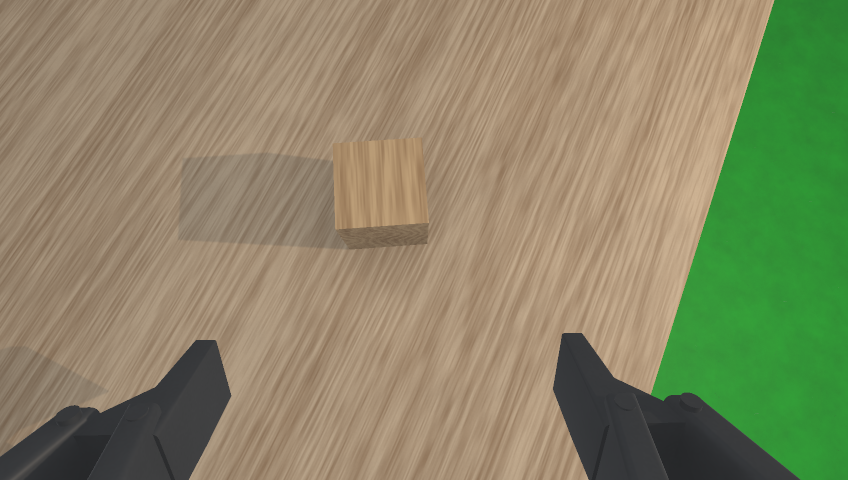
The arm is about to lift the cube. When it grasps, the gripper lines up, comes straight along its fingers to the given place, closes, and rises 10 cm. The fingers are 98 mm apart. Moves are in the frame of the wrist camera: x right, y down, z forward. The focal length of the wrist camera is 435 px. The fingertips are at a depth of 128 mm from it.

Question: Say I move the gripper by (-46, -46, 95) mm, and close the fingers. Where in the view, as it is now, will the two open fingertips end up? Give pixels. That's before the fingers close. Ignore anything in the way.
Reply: (219, 224) and (410, 221)

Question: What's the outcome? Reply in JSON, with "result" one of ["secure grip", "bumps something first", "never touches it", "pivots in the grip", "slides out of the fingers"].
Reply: {"result": "bumps something first"}
